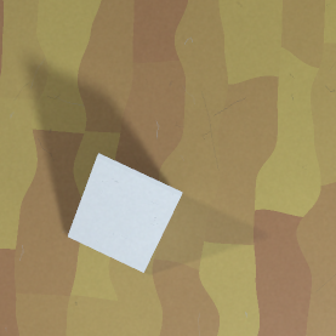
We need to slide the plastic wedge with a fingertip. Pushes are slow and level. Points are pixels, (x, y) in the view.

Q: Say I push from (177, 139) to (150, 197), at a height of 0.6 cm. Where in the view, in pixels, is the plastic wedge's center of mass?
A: (127, 204)

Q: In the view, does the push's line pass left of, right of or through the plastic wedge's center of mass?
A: Right of it

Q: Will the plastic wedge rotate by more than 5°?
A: Yes
